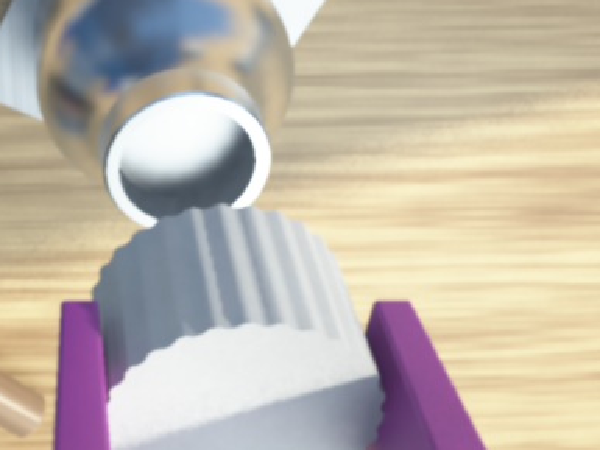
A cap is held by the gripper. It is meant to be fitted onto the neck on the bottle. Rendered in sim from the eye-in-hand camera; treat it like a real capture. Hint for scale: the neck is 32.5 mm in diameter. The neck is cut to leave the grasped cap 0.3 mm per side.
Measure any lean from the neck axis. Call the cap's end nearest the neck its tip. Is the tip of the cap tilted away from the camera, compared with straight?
No
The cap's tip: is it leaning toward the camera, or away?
toward
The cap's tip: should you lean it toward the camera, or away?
away
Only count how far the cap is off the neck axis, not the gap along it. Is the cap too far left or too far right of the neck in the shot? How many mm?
Left, 1 mm
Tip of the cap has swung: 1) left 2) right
2
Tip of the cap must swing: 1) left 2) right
1
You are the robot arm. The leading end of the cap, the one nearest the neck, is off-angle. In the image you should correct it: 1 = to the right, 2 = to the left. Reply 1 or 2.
2
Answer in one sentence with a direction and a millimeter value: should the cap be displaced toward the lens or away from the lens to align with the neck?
It should be displaced 6 mm away from the lens.
